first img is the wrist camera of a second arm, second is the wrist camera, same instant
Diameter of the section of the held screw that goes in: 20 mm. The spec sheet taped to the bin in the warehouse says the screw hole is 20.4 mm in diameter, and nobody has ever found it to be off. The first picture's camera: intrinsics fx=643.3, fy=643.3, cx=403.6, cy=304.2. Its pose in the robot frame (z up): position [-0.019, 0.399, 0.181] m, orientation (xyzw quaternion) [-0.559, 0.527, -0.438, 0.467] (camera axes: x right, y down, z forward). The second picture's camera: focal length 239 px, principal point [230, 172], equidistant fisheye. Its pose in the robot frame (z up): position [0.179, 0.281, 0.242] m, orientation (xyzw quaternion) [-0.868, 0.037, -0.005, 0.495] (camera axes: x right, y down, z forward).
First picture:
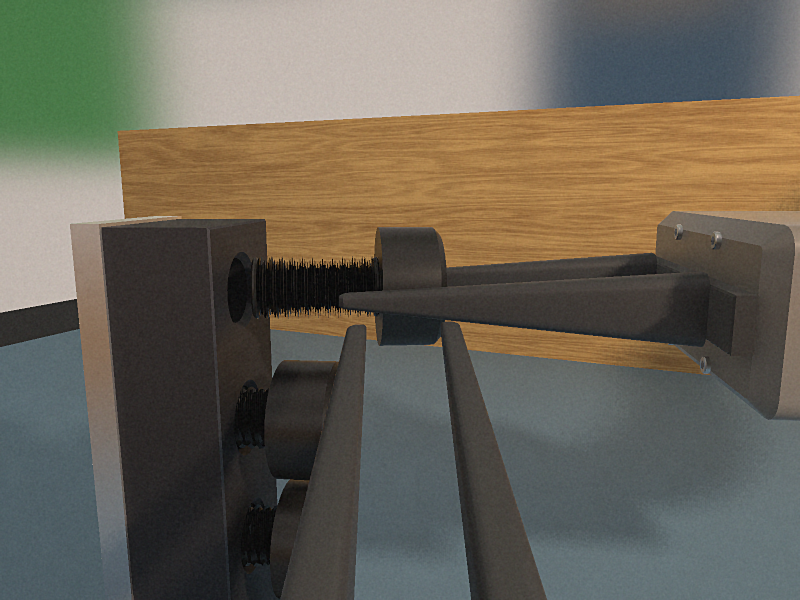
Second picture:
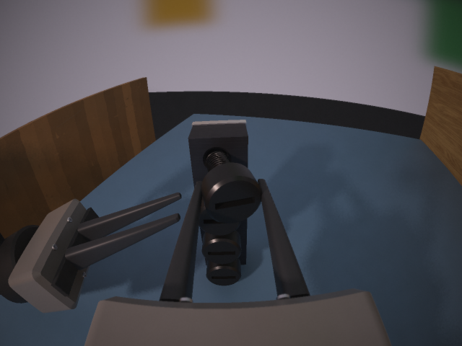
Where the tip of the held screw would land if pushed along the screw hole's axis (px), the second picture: [217, 159]
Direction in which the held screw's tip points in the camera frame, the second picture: [-0.25, -0.50, 0.83]

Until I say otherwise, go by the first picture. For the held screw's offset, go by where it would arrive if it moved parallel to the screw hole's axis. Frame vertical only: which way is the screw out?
Toward the top

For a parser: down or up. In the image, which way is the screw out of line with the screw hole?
up
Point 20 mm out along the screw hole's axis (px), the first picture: [304, 291]

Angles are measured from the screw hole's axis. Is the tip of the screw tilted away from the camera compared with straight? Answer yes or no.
no

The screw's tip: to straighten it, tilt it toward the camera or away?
Away, by 13°.
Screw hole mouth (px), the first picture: [242, 290]

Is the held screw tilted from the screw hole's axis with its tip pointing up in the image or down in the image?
Down

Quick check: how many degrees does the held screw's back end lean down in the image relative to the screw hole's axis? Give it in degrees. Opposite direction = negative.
-2
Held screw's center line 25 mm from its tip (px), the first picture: [333, 287]
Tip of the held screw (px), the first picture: [253, 288]
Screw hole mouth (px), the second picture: [217, 159]
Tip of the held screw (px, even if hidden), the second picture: [216, 161]
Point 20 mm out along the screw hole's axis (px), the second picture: [216, 171]
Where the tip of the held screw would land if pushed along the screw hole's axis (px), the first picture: [242, 287]

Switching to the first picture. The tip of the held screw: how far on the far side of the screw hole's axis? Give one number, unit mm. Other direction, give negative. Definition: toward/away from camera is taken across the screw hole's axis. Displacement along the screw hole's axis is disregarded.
-0.1
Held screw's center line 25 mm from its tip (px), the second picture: [223, 176]
